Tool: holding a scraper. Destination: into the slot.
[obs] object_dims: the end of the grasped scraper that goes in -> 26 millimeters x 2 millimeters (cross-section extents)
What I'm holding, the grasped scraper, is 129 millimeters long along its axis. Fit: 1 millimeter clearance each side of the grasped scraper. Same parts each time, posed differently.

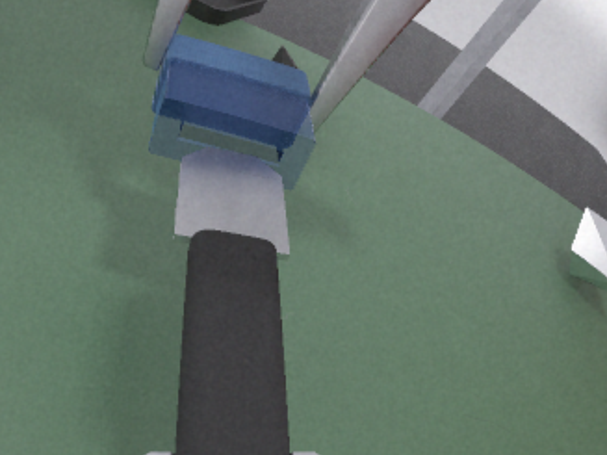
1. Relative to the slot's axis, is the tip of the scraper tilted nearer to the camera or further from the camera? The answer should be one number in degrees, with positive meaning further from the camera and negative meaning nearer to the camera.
0

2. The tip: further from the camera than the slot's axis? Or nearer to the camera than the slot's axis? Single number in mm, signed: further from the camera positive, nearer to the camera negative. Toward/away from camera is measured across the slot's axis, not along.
0.8

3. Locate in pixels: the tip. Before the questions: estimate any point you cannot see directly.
(231, 153)

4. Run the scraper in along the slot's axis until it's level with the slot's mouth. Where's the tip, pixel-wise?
(231, 147)

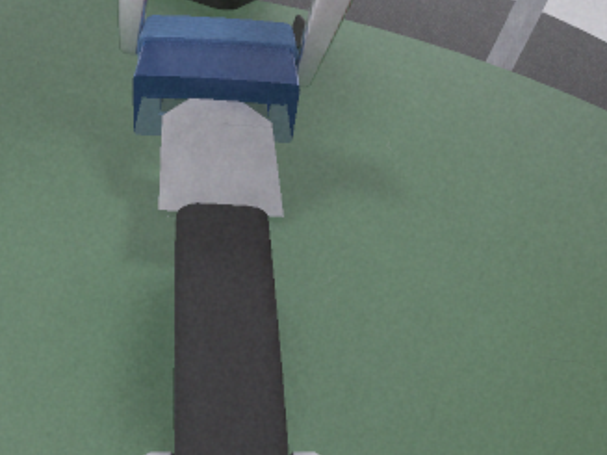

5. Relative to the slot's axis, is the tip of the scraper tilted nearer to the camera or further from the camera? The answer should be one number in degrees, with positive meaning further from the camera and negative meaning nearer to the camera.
-10

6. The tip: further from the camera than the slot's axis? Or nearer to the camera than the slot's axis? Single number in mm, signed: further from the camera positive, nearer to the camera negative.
-4.7

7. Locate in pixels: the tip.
(216, 101)

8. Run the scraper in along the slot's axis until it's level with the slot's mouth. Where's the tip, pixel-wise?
(216, 93)
